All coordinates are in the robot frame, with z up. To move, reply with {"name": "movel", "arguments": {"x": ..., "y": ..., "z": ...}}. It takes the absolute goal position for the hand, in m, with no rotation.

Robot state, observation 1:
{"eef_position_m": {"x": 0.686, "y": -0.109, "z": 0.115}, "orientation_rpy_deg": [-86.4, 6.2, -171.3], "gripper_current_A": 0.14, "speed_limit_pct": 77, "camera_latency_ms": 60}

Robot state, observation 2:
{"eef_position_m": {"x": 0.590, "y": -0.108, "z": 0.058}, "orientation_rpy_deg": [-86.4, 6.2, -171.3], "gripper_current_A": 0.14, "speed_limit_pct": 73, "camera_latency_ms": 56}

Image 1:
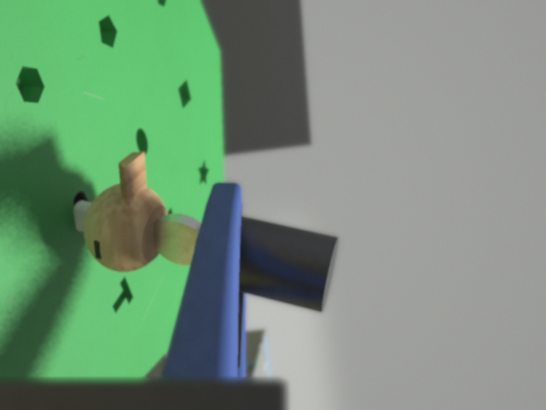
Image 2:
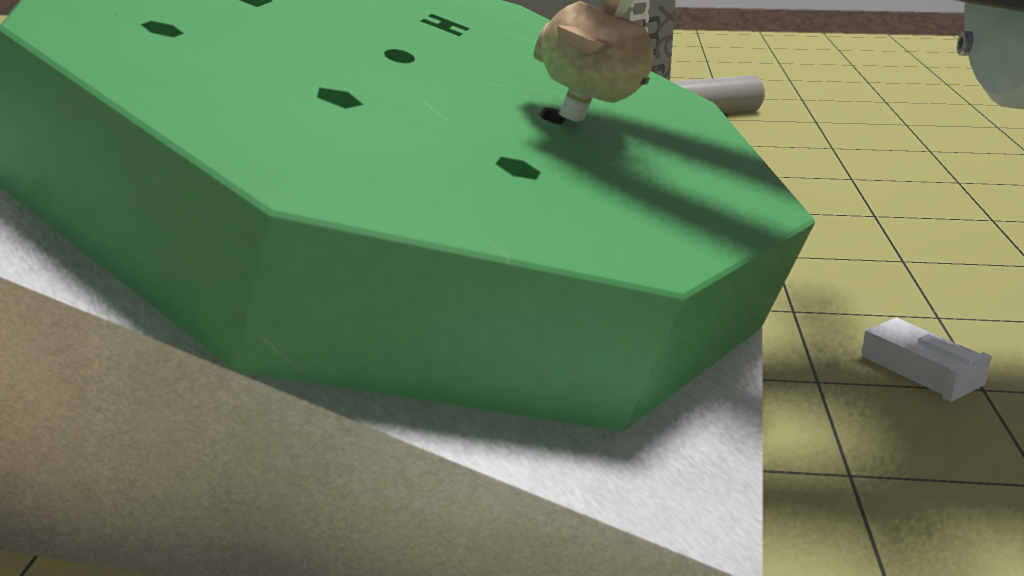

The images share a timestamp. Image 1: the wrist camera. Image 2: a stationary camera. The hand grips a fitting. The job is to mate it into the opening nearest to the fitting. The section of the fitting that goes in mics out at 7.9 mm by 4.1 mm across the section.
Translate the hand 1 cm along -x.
{"name": "movel", "arguments": {"x": 0.580, "y": -0.108, "z": 0.058}}
